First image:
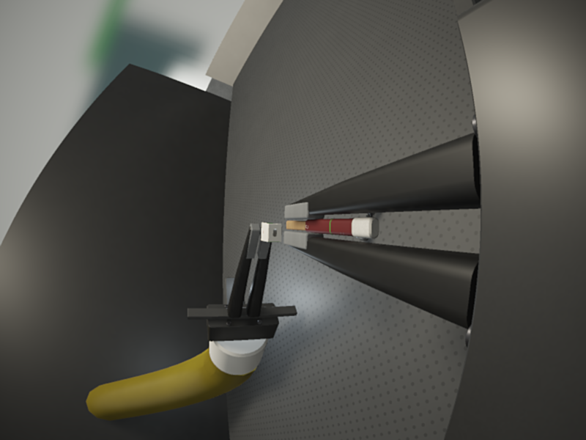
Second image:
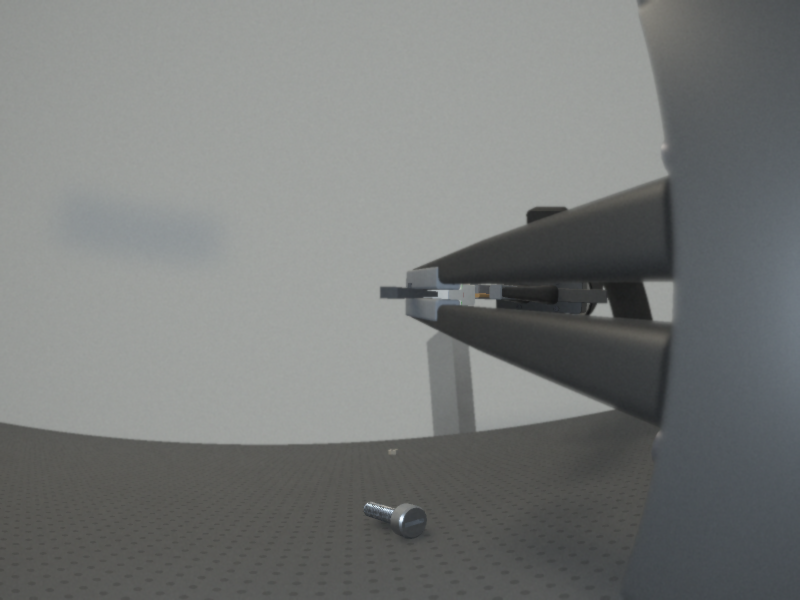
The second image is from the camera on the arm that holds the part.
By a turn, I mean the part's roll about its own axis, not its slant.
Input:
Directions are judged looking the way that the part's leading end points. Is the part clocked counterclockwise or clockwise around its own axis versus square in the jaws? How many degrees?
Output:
0°
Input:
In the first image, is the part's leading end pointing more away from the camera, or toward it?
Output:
toward
